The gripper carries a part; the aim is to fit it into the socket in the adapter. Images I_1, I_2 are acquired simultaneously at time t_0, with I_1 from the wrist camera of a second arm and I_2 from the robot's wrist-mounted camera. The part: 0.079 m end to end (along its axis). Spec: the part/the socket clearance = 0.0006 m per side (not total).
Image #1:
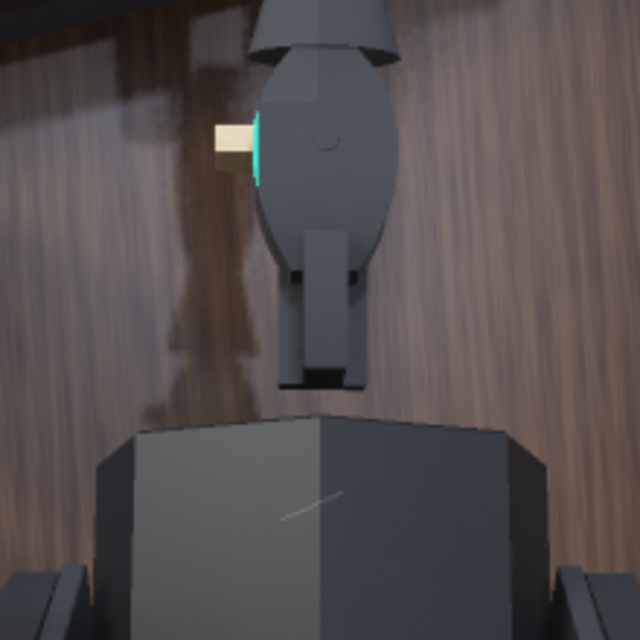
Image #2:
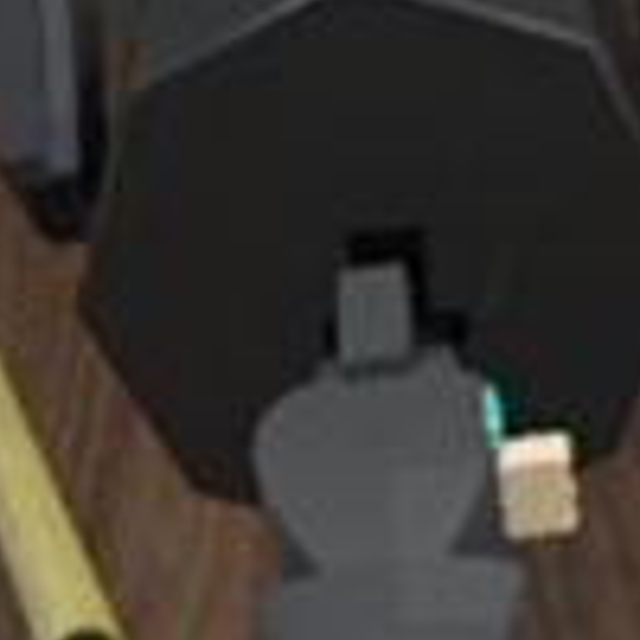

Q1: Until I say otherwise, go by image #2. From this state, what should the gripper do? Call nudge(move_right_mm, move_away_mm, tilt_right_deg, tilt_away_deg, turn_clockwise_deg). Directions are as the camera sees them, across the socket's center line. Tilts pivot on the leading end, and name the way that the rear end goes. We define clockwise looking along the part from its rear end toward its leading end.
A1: nudge(0.9, 1.6, 0, 0, 2)
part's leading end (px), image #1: [323, 379]
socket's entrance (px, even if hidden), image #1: [315, 465]
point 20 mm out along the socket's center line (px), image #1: [316, 266]
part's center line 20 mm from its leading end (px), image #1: [323, 182]
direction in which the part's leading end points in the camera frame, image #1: [-0.01, 0.99, -0.15]
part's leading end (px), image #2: [380, 328]
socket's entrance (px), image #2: [392, 297]
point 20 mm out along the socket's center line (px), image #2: [398, 436]
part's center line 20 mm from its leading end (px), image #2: [385, 477]
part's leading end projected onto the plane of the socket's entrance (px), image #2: [378, 276]
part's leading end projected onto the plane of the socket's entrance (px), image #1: [323, 462]
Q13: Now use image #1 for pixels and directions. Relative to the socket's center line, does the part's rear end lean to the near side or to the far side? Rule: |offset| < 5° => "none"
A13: none
